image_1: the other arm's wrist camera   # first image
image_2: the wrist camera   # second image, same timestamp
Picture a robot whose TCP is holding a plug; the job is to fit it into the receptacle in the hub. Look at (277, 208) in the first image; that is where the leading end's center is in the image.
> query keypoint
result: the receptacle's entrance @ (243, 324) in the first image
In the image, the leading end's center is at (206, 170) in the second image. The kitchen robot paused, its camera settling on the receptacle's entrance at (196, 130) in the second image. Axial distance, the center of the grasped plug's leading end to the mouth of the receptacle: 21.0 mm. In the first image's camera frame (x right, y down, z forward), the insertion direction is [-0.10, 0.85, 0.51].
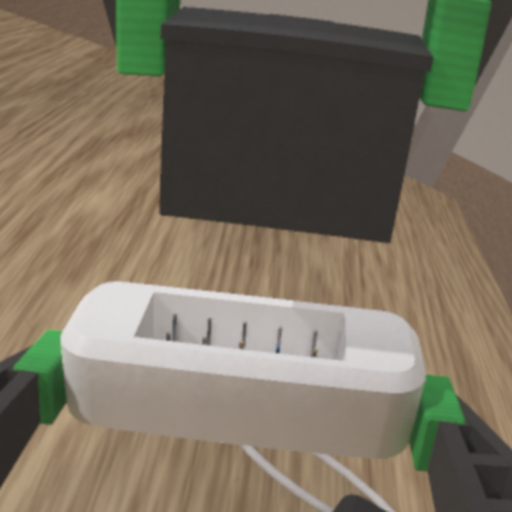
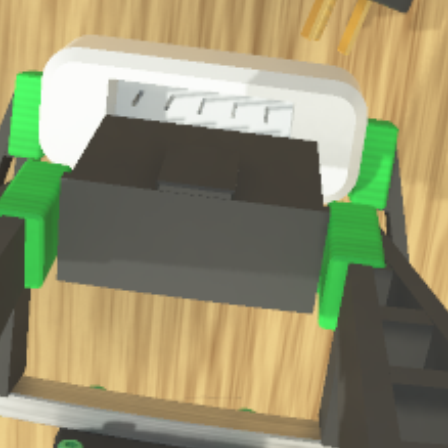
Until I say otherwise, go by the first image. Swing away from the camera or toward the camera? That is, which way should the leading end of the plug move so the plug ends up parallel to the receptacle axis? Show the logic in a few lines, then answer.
If it were straight, the plug would be seen about 68° from end-on
It's seen about 65° from end-on
Its back end leans 68 - 65 = 3° toward the camera, so its leading end points away from the camera
=> toward
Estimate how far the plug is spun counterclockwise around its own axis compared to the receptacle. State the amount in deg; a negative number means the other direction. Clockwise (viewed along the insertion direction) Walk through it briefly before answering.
Across its leading end, its midline runs from (169, 195) to (386, 222)
Matched to the receptacle, that would run from (169, 195) to (386, 222)
So it's rolled about 0°
=> 0
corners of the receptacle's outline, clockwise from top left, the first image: (153, 291), (344, 313), (346, 361), (133, 337)
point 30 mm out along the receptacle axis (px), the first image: (259, 147)
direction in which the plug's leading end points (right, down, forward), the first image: [-0.11, 0.82, 0.56]
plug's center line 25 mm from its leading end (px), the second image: (190, 239)
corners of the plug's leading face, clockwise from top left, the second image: (105, 113), (317, 140), (303, 225), (99, 198)
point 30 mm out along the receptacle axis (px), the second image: (176, 184)
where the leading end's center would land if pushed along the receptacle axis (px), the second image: (216, 134)
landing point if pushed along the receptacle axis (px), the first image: (265, 327)
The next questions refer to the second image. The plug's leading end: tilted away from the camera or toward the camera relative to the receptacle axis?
toward
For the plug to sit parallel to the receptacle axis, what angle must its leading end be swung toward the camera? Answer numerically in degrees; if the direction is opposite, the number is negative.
-3
